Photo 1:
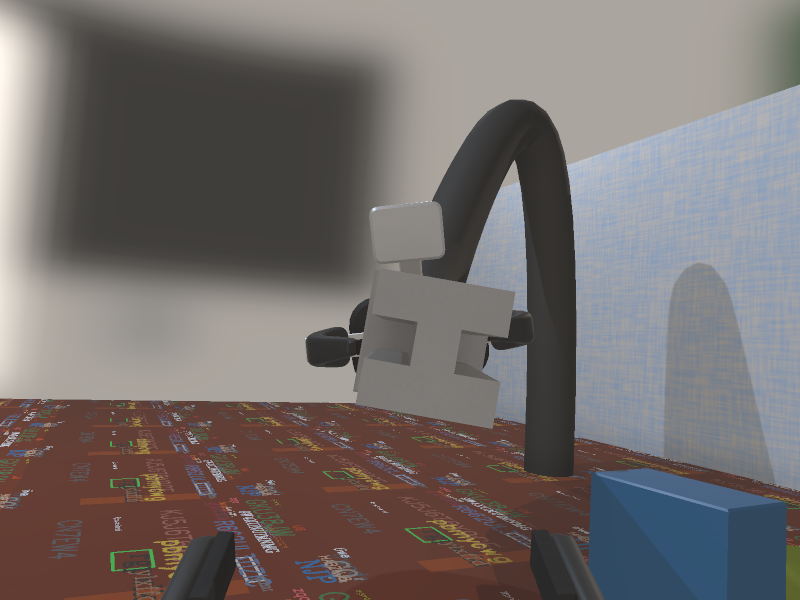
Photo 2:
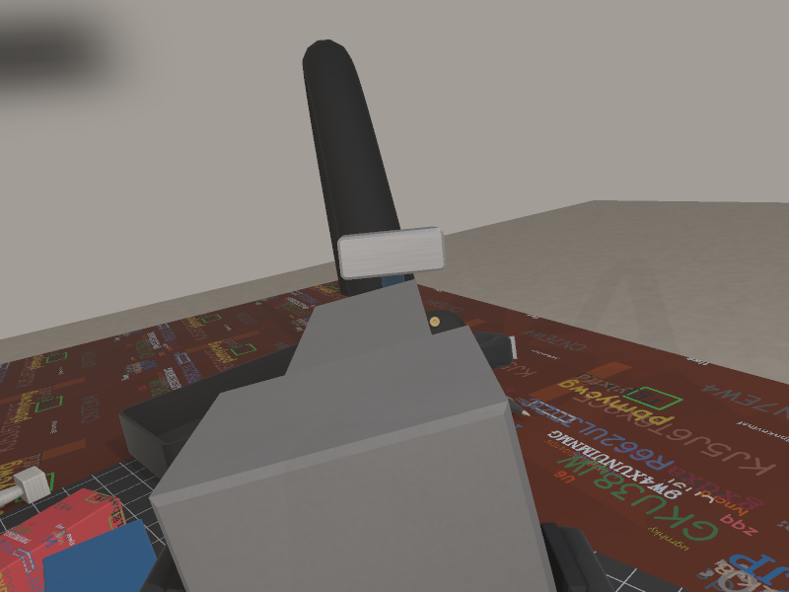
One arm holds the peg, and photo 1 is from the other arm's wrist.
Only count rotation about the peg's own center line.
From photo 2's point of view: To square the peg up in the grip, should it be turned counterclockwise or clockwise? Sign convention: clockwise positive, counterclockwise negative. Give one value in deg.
16.0
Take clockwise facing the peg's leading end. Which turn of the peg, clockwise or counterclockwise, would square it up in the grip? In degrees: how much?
counterclockwise, 16.0 deg
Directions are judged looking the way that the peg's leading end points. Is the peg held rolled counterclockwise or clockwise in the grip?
counterclockwise
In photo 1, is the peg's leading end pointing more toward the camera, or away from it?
toward
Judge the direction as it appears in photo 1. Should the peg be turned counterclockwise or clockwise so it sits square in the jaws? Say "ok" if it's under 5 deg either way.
counterclockwise
